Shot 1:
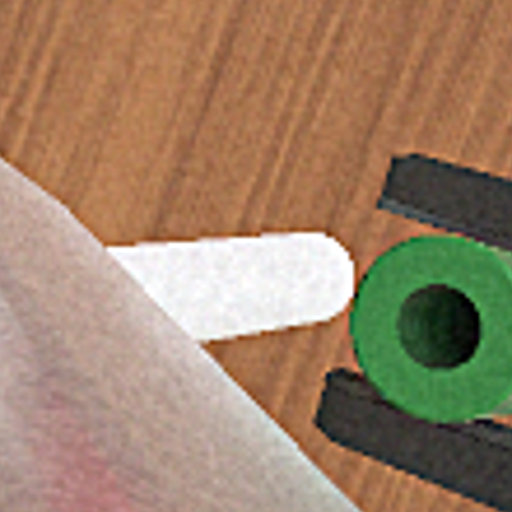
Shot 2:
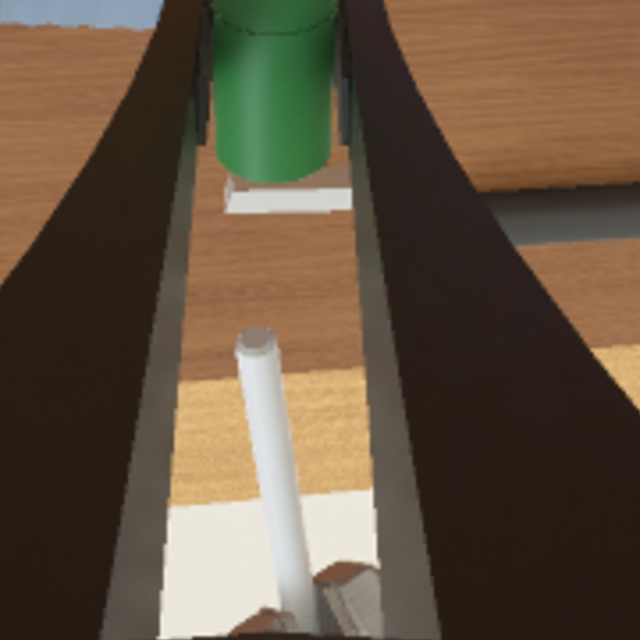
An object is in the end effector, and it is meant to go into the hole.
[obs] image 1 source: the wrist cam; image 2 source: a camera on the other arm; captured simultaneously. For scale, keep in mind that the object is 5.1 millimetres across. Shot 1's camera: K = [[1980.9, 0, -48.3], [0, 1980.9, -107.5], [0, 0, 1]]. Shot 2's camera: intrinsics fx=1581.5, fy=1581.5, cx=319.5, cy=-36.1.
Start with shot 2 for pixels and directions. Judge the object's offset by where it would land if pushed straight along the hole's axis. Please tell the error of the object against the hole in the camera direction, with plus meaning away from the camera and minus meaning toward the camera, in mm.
+1.5 mm
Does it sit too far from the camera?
Yes.
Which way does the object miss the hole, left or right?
left
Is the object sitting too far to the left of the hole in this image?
Yes
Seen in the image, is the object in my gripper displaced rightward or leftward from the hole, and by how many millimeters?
Leftward, 2.1 mm
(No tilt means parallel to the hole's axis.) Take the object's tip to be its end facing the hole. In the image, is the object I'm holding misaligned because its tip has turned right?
No
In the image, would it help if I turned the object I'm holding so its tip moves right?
Yes
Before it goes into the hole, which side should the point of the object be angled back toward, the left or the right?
It should be angled back toward the right.
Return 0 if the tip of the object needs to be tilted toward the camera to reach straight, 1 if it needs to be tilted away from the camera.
1
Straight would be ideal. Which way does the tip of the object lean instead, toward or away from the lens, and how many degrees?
Toward the lens, 4°
